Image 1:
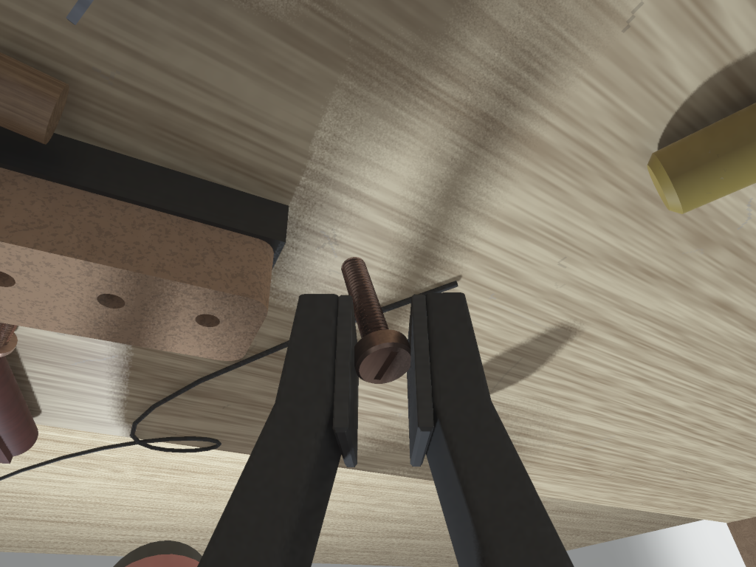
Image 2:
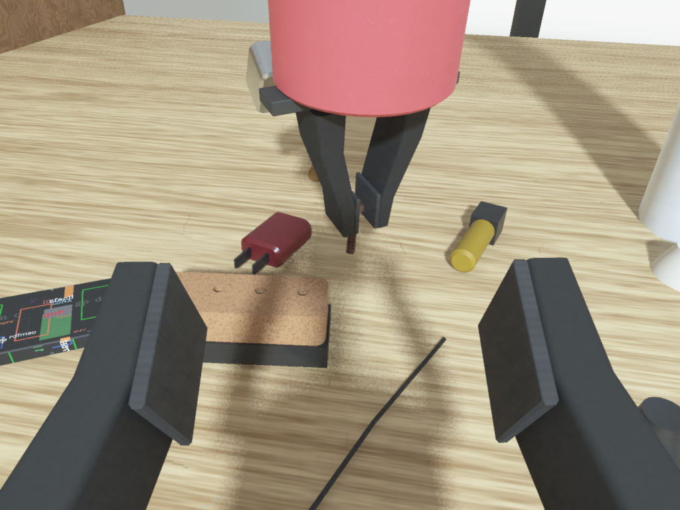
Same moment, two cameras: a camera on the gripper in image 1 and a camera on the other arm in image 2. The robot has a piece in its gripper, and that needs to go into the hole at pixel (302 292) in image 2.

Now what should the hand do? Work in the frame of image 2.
Swing the piece's back end 4° to the left and 16° toward the viewer, pivoting on its leading end. Shift the piece 23.3 mm to the left and 31.6 mm toward the viewer. Then guide it straight in.
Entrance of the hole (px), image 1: (207, 320)
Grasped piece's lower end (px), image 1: (353, 266)
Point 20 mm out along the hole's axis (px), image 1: (192, 402)
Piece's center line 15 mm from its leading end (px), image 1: (369, 317)
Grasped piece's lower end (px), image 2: (350, 252)
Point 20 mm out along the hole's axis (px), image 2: (302, 257)
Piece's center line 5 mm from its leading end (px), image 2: (351, 243)
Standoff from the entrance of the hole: 1.8 mm
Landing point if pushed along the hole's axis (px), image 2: (350, 255)
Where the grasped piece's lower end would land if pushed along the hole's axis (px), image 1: (353, 259)
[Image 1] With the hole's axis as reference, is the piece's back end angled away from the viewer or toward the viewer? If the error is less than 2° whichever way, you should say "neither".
Toward
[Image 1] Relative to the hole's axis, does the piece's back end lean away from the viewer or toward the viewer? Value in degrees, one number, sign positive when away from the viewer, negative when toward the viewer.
-14
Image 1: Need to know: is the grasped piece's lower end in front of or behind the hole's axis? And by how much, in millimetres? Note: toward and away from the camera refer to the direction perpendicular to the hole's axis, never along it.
26.4 mm in front
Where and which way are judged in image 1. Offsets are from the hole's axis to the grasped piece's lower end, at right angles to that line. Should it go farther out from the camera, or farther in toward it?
Farther out from the camera, 26.4 mm.
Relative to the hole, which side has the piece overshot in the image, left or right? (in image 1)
Right
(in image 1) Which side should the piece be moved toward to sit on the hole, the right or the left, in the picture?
left
